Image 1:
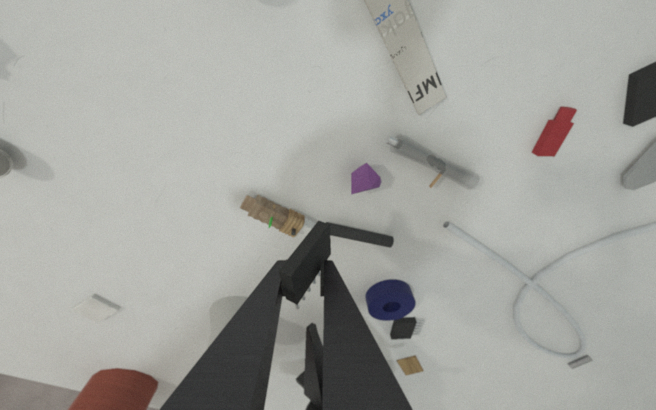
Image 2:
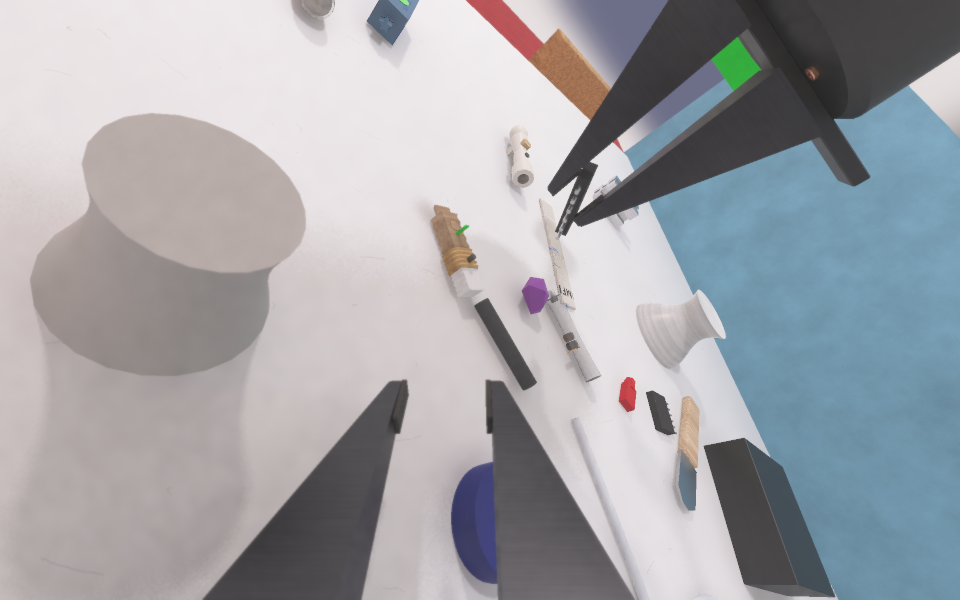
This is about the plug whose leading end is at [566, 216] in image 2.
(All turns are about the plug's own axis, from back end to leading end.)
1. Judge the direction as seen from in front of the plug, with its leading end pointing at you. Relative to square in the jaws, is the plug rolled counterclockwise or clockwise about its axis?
counterclockwise
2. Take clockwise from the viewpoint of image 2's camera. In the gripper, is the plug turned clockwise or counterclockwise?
counterclockwise
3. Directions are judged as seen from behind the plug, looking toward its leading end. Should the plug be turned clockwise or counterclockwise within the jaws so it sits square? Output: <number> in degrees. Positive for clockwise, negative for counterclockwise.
-28.7
